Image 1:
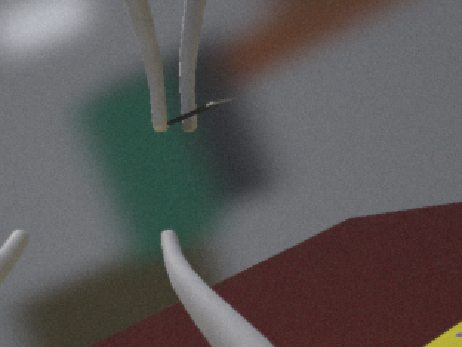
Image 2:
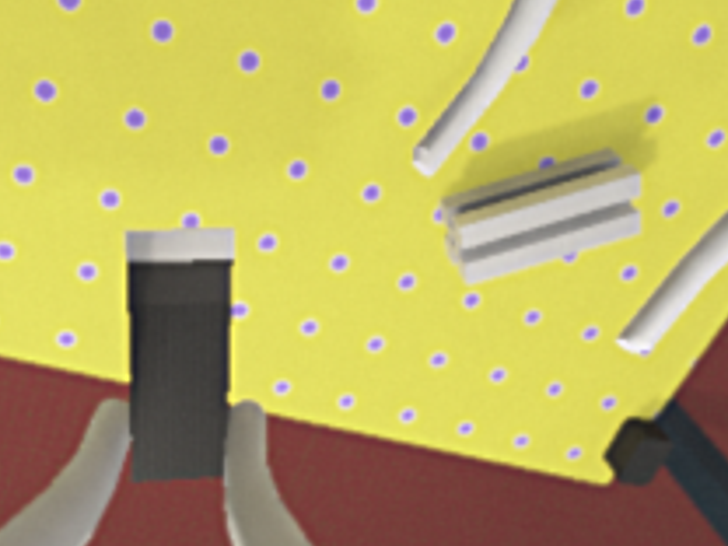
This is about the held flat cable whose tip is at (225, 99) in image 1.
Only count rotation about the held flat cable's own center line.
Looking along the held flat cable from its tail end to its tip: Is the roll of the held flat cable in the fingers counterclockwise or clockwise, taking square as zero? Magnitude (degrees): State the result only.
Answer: clockwise, 10°

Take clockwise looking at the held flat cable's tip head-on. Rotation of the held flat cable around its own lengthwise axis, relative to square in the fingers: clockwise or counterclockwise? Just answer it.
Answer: counterclockwise
